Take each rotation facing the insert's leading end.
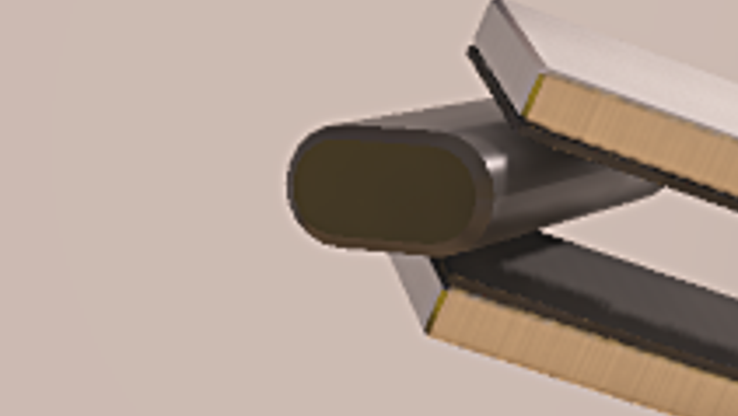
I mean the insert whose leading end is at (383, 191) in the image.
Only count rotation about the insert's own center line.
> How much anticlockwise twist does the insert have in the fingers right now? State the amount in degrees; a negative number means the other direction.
23
